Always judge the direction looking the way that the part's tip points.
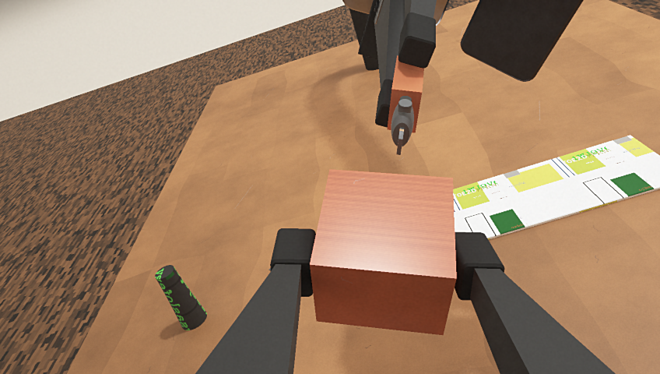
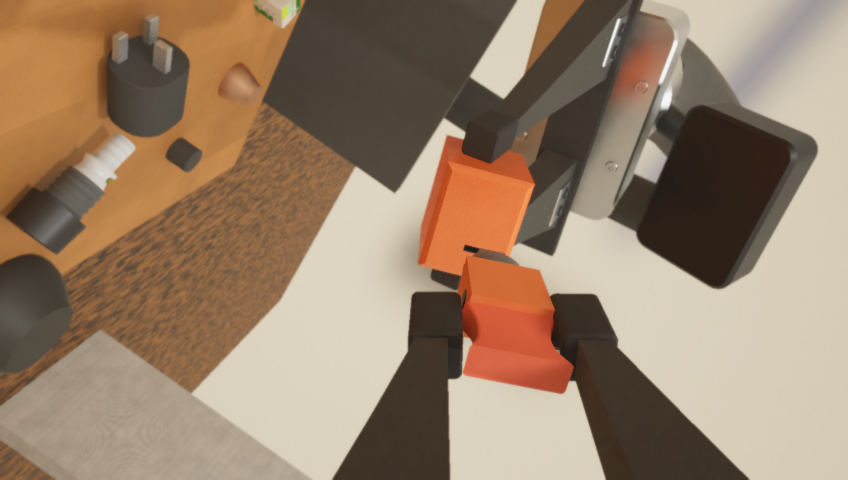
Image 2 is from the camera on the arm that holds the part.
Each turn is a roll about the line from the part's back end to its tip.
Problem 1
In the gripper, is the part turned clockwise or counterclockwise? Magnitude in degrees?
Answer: Clockwise, 12°
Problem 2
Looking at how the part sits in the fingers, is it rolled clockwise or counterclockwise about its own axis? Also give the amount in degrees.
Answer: Clockwise, 12°
